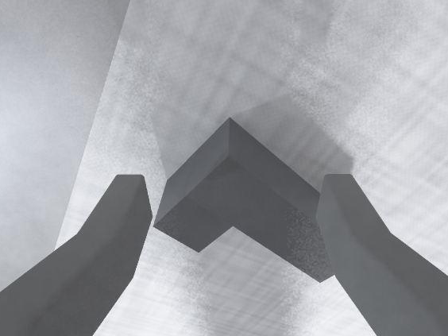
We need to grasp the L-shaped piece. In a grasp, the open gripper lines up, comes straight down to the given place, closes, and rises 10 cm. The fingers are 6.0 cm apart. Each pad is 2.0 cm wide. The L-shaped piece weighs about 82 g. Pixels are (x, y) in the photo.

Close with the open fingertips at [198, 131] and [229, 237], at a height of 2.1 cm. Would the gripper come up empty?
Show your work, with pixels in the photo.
Way in: clear.
The fingers overlap it by 1.2 cm from their tips.
Width at the pads: 4.3 cm
Once gripped, the pads press on it about 20° from head-on.
Weight: about 82 g
Center of mass: [260, 204], 2.4 cm horizontally from the middle of where it's gripped
The pads can hold that.
Answer: No
